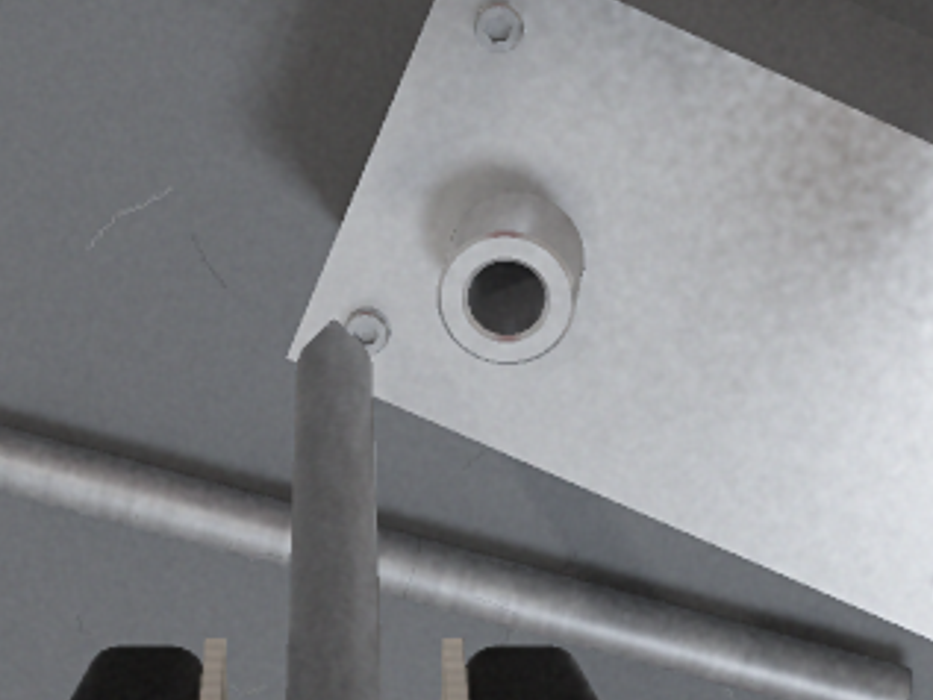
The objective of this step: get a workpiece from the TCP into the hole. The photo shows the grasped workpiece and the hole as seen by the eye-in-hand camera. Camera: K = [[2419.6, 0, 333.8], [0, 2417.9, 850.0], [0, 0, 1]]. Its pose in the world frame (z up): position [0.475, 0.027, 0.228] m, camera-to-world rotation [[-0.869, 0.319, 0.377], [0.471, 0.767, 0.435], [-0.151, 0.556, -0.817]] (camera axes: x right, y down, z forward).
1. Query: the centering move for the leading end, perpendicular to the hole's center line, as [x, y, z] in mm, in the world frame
[-12.1, 5.5, 0.0]
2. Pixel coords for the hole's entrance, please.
(505, 300)
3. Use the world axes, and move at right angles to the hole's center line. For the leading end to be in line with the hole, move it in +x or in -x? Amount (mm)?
-x, 12.1 mm
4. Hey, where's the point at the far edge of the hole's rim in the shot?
(493, 335)
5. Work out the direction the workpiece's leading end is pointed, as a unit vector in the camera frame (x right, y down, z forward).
[0.00, -0.56, 0.83]
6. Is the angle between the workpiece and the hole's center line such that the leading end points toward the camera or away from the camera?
away
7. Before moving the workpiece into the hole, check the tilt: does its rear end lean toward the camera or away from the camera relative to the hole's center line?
toward
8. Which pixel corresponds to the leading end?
(334, 324)
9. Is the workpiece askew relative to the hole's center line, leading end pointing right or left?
left
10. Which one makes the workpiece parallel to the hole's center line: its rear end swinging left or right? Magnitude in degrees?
left, 8°
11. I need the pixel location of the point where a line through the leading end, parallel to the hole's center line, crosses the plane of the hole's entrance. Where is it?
(343, 302)
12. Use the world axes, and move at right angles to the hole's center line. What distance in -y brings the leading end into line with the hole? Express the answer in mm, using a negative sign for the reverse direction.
-5.5
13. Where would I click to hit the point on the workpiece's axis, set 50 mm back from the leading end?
(334, 629)
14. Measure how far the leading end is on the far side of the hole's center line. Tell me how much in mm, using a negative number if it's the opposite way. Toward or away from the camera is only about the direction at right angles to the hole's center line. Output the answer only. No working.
+4.5
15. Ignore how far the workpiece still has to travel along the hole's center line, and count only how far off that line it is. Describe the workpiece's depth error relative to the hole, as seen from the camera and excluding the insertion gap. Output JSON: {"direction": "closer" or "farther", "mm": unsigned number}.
{"direction": "farther", "mm": 4.5}
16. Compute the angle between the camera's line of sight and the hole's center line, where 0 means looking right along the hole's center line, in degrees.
22°
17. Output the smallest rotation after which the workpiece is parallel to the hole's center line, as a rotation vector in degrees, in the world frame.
[4, 8, 0]
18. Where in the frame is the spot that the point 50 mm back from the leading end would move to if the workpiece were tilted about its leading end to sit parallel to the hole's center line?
(214, 625)
